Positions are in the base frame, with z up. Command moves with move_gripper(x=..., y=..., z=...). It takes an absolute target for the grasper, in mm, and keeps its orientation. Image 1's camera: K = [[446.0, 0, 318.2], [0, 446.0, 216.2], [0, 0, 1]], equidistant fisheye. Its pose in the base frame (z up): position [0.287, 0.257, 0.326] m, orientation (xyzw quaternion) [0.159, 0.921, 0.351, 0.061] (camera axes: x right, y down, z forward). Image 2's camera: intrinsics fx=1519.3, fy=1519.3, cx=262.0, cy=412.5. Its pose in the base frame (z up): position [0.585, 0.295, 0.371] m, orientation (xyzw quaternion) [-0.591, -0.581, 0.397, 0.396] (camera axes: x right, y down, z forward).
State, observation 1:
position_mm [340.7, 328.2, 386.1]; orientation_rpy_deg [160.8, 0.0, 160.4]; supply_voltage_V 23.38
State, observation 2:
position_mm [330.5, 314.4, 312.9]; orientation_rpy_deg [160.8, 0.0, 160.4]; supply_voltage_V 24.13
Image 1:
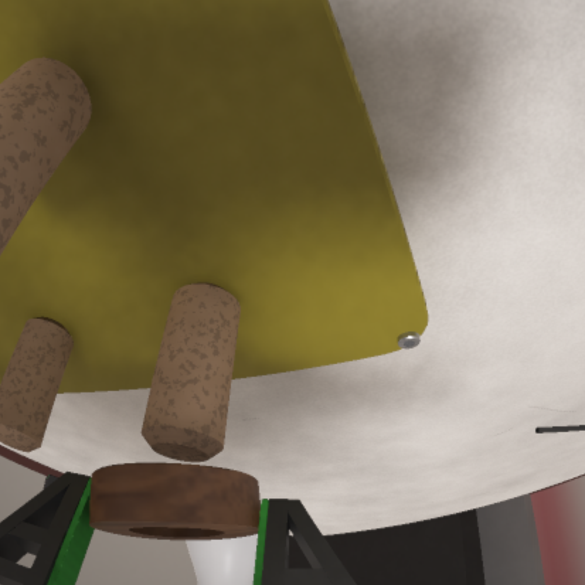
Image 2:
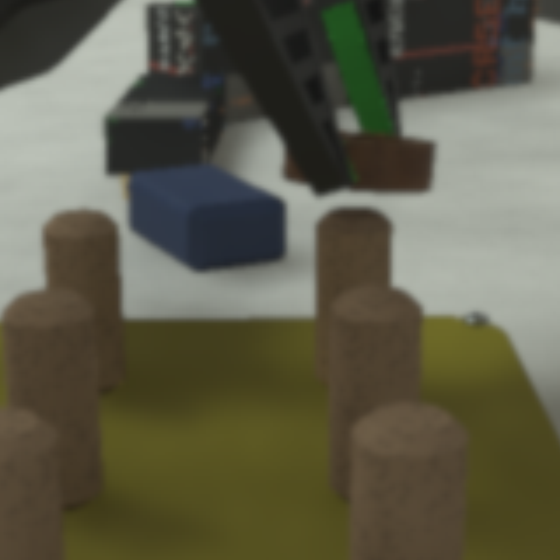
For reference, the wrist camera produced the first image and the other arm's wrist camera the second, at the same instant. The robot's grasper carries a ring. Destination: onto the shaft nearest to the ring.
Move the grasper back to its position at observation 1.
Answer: move_gripper(x=340.7, y=328.2, z=386.1)
